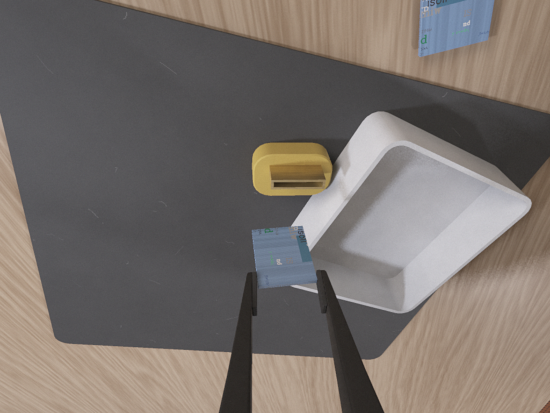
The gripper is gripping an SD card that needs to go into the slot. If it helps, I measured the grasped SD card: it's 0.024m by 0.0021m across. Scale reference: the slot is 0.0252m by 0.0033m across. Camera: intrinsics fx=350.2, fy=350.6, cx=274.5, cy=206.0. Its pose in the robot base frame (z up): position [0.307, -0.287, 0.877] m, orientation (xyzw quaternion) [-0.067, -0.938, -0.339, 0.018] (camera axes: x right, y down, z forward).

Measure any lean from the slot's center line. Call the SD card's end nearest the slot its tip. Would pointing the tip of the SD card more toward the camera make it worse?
Yes

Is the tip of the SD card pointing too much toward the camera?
Yes

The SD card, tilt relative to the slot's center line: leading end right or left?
left

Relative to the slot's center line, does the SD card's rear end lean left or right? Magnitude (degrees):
right, 2.6°

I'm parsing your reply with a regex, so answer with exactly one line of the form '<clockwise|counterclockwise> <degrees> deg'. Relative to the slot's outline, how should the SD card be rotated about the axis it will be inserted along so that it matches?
clockwise 2.4 deg

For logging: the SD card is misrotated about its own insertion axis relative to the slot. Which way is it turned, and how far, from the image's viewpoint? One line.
counterclockwise 2.4 degrees

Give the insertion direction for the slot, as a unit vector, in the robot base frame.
[0.00, 0.00, -1.00]

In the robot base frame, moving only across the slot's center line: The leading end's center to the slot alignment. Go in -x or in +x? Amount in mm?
-x, 13.5 mm

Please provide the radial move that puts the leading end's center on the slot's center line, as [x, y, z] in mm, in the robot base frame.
[-13.5, -7.1, 0.0]

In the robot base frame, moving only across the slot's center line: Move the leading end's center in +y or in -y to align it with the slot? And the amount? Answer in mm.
-y, 7.1 mm

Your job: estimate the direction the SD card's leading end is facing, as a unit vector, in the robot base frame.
[0.05, -0.03, -1.00]

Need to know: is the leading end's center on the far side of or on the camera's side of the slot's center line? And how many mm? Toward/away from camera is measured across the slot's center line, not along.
far side, 6.6 mm

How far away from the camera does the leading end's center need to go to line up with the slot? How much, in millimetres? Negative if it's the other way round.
-6.6

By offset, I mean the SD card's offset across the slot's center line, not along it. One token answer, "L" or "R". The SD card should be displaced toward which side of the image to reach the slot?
R

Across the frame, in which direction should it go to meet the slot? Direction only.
right

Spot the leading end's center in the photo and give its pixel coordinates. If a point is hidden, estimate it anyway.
[277, 229]

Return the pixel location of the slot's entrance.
[298, 184]

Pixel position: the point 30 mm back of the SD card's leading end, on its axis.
[287, 280]

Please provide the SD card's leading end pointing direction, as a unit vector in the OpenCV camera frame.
[-0.13, -0.65, 0.75]

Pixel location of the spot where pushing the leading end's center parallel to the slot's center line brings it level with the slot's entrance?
[273, 199]

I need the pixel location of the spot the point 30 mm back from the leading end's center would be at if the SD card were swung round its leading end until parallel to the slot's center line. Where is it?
[283, 279]

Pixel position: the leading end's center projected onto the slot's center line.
[304, 213]
